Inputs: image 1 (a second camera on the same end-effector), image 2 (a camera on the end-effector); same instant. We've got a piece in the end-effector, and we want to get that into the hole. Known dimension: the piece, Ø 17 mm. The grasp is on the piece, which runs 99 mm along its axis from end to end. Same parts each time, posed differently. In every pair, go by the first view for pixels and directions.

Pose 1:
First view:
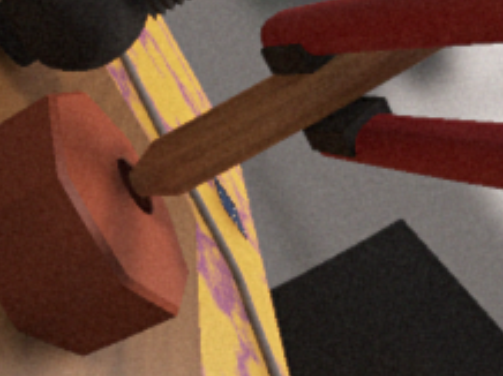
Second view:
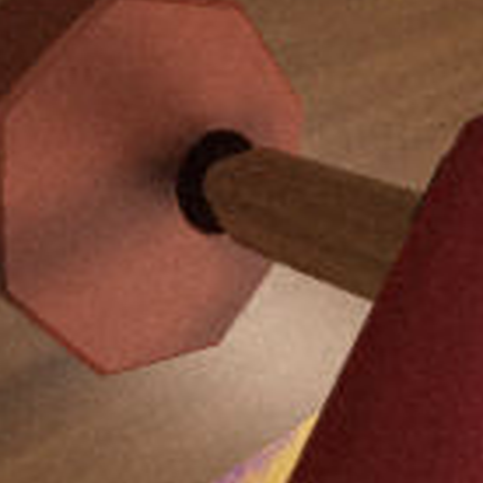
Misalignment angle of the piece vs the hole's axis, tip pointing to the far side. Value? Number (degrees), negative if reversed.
0
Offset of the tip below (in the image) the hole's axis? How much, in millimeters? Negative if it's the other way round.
0.0
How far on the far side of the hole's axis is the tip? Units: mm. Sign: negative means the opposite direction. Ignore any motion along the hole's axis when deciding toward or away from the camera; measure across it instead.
0.0
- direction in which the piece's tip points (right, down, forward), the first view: [-0.88, 0.48, 0.01]
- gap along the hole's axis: 0.1 mm

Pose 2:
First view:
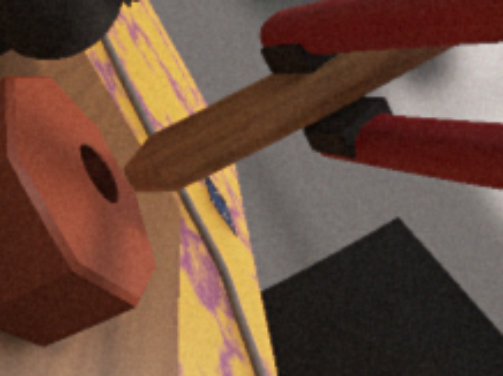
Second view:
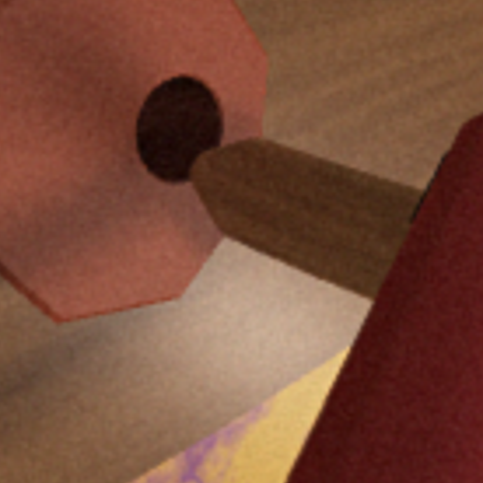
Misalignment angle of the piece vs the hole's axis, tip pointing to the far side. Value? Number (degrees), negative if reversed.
-3
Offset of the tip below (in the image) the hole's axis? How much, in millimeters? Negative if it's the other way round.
+5.8
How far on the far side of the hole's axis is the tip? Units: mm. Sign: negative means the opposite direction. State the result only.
+1.8
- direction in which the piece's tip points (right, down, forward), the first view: [-0.89, 0.45, -0.04]
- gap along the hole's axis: 6.1 mm

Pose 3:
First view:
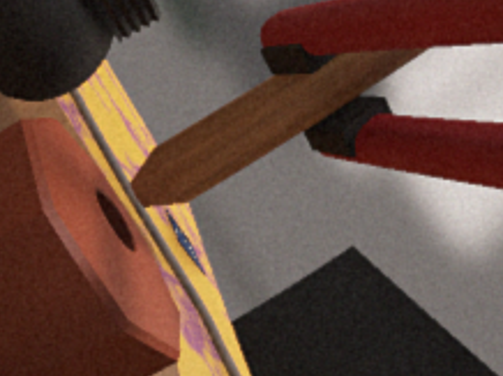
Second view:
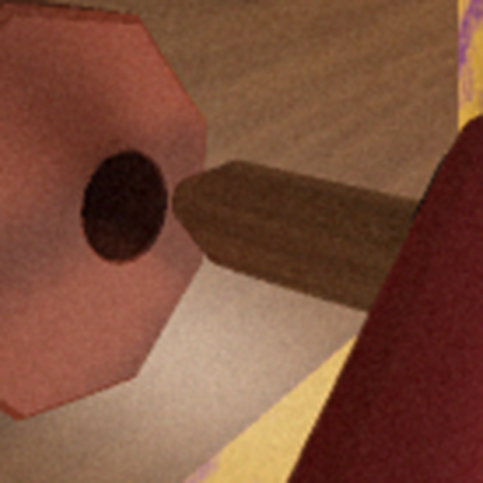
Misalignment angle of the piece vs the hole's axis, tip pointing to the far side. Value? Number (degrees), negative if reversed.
0
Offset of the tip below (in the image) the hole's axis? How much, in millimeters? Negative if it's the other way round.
-2.6
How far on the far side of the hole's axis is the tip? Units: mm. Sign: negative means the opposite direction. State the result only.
+7.4
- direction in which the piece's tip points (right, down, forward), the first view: [-0.85, 0.51, -0.13]
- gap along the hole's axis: 6.8 mm

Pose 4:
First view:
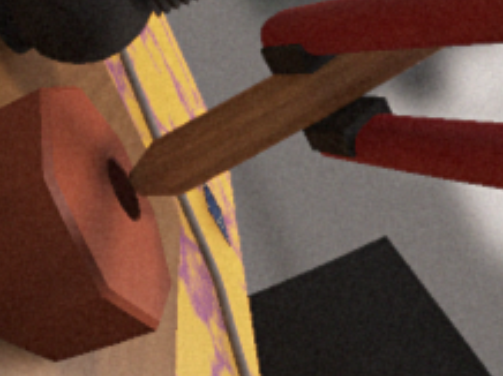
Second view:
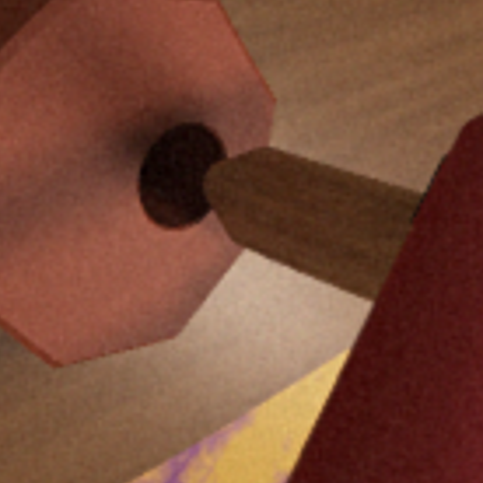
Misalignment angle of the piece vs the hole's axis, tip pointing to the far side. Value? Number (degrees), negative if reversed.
+1
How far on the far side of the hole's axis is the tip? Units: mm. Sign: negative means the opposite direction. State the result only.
+6.8
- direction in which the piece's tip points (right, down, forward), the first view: [-0.88, 0.48, 0.01]
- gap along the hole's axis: 1.7 mm

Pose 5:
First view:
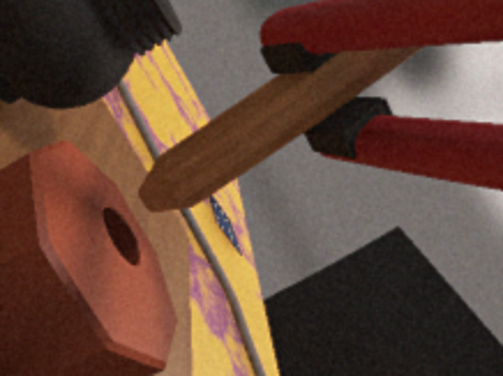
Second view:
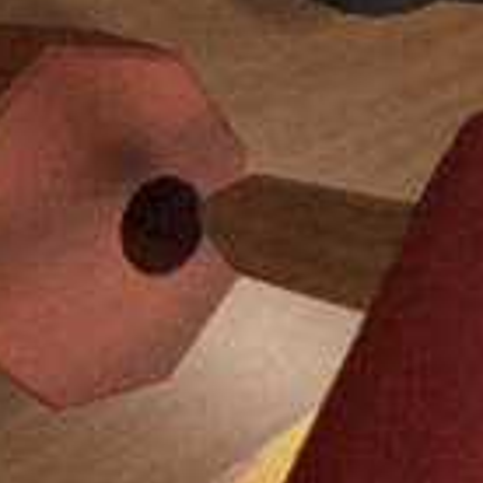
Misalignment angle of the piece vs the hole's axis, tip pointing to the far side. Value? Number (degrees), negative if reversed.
0
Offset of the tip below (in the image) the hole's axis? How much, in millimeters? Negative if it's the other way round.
-5.3
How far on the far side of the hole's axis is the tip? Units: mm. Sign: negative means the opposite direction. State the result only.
+3.0
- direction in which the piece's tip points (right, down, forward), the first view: [-0.83, 0.56, -0.01]
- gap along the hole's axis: 9.8 mm

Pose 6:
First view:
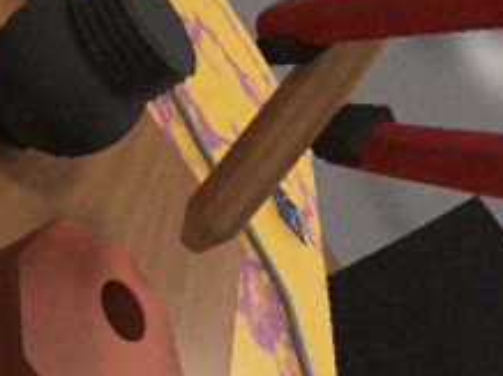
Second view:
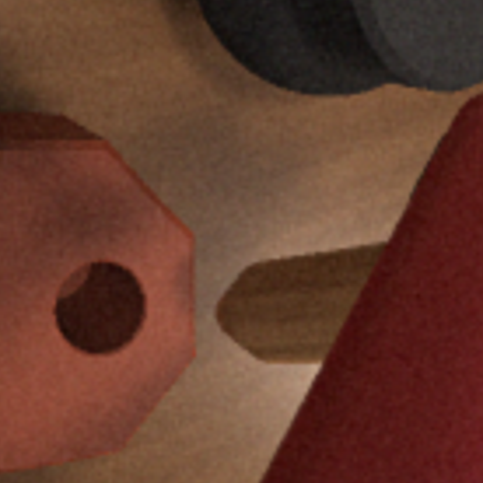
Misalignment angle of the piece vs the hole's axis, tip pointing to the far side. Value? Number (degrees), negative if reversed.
-4
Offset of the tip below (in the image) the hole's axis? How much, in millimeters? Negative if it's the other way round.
-8.6
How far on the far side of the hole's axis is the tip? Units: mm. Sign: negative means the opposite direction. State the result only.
+15.2
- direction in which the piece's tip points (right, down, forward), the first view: [-0.62, 0.79, 0.01]
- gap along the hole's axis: 19.5 mm
